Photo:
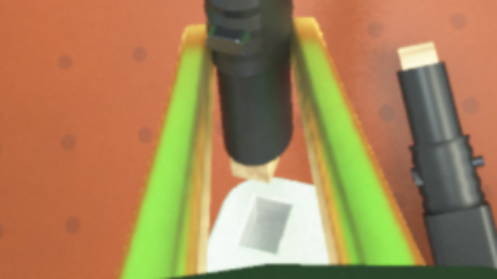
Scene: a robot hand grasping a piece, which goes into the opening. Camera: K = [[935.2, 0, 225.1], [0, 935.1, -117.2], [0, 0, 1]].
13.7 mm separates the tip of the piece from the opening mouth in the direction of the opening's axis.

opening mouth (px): (265, 222)
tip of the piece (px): (260, 157)
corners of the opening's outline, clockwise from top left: (255, 194), (291, 202), (275, 252), (237, 243)
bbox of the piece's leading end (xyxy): [233, 132, 285, 184]
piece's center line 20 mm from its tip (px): (254, 77)
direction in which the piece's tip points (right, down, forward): [0.07, 0.84, 0.54]
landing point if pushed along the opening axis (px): (263, 206)
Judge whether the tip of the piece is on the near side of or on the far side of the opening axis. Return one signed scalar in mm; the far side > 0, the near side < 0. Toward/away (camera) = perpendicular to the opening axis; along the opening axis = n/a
3.6
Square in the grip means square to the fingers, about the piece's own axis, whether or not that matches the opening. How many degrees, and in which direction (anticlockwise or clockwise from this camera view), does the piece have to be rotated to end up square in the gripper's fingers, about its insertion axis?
21°, anticlockwise
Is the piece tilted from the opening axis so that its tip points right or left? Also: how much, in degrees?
0°
